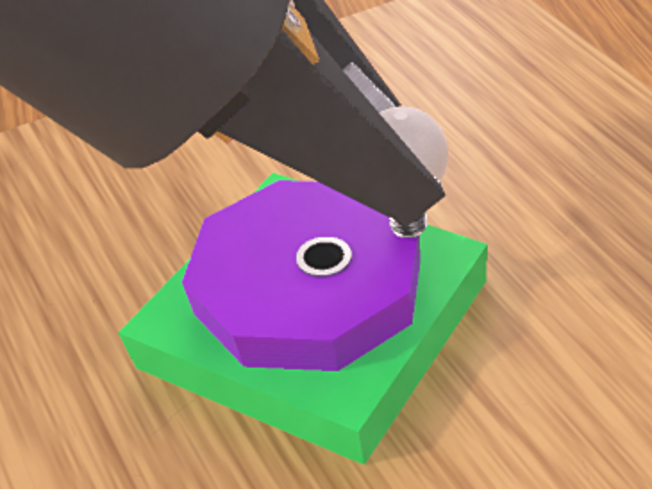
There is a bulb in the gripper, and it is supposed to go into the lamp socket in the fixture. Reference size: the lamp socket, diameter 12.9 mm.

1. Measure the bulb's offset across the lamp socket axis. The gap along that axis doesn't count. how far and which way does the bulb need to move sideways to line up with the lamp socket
27.9 mm left
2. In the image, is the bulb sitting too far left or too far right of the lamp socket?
Right
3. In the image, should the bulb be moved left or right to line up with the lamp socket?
Left
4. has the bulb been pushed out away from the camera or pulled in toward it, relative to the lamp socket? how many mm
pushed out away from the camera, 8.9 mm
